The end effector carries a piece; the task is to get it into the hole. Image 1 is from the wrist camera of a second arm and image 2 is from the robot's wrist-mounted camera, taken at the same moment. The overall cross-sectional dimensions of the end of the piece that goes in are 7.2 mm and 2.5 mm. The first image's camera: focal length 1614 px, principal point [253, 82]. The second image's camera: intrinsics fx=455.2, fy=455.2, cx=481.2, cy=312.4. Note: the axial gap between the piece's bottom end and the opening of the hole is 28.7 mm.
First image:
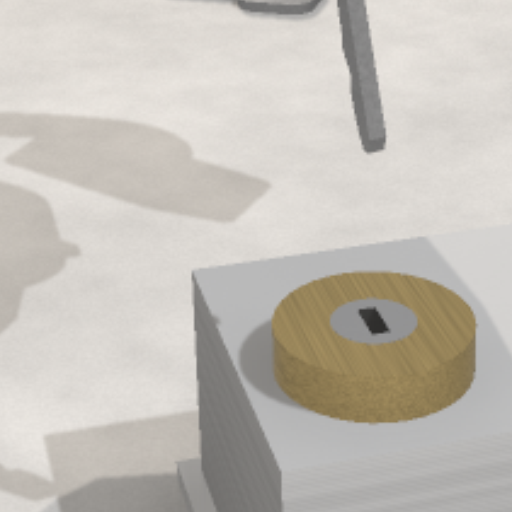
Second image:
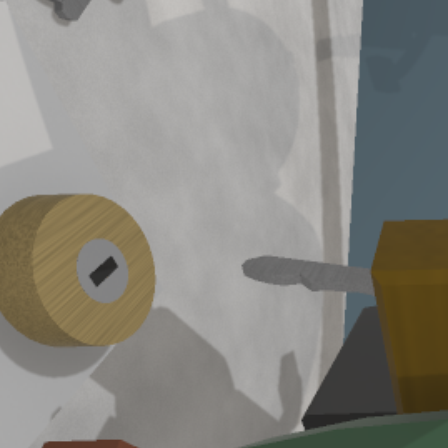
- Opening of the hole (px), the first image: [373, 320]
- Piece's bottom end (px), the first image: [373, 149]
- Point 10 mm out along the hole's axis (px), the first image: [373, 262]
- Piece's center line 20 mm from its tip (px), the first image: [352, 19]
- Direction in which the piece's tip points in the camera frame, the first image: [0.17, 0.93, 0.33]
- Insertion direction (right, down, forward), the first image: [0.03, 0.92, 0.38]
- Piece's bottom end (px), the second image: [245, 267]
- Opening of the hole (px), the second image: [104, 271]
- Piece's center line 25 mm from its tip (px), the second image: [366, 283]
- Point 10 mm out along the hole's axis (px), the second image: [153, 269]
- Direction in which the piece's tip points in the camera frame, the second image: [-0.99, -0.13, -0.04]
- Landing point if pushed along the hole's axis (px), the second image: [104, 271]
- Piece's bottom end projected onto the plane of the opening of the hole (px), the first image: [373, 320]
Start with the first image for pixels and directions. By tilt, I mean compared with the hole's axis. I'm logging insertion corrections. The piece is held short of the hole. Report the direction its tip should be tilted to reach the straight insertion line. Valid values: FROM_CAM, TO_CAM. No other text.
FROM_CAM
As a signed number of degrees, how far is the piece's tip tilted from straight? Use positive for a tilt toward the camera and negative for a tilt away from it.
+2°
